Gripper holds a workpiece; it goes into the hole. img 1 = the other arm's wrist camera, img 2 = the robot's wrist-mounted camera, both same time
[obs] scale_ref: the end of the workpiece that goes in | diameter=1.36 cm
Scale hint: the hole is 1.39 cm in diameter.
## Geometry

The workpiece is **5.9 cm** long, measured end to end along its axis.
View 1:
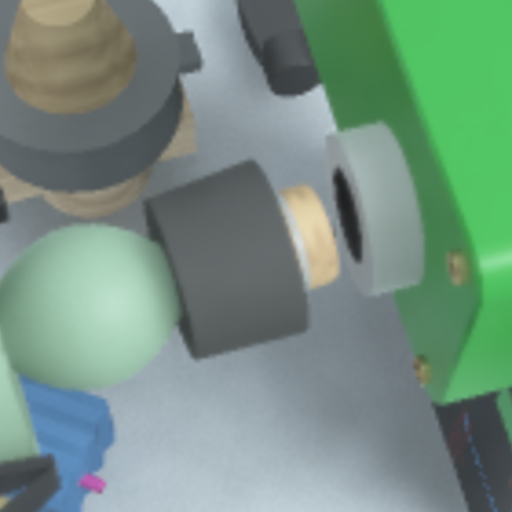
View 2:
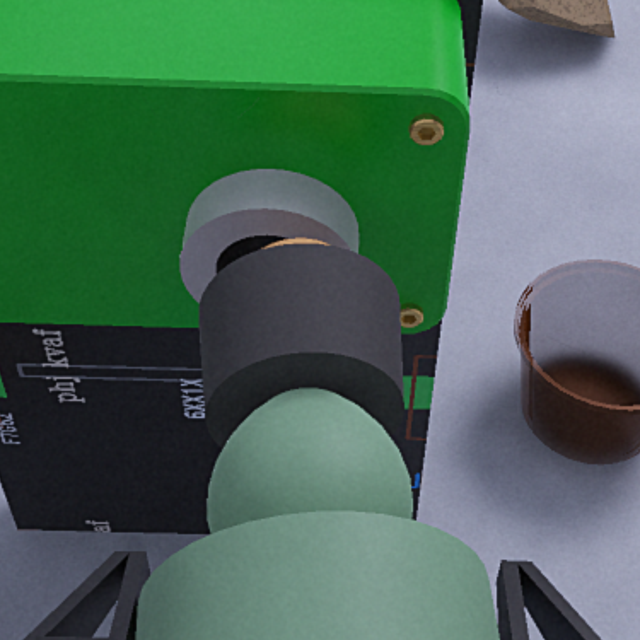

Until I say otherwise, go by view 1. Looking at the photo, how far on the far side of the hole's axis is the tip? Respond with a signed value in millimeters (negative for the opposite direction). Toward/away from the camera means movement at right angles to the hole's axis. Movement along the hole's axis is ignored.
-6.7

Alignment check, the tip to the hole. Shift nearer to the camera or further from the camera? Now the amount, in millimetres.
6.7 mm further

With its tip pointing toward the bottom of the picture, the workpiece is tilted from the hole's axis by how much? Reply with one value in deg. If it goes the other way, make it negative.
-5

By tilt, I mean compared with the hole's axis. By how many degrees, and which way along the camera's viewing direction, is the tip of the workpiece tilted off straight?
3° away from the camera

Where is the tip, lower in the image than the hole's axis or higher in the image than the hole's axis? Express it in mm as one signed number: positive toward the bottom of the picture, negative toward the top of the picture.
1.3

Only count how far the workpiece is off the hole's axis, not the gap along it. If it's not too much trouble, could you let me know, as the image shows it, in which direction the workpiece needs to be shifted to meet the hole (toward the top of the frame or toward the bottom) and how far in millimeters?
Toward the top of the frame, 1.3 mm

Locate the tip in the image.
(320, 231)

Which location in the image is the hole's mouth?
(347, 215)

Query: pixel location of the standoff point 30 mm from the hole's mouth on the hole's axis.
(134, 264)

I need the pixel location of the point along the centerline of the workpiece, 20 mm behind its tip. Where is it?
(176, 278)

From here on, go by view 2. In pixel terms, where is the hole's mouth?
(269, 272)

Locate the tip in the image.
(297, 275)

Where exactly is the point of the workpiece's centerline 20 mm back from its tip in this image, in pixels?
(305, 408)

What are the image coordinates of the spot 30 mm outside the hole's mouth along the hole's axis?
(249, 472)

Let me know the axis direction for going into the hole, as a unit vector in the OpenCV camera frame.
[0.01, -0.71, 0.71]

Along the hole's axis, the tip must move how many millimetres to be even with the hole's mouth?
5.4 mm

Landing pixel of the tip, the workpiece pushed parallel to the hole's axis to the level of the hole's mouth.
(300, 243)

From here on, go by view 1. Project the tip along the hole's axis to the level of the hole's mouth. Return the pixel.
(359, 222)

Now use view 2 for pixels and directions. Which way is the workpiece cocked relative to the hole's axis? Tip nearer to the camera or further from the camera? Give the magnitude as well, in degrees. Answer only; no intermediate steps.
1° further
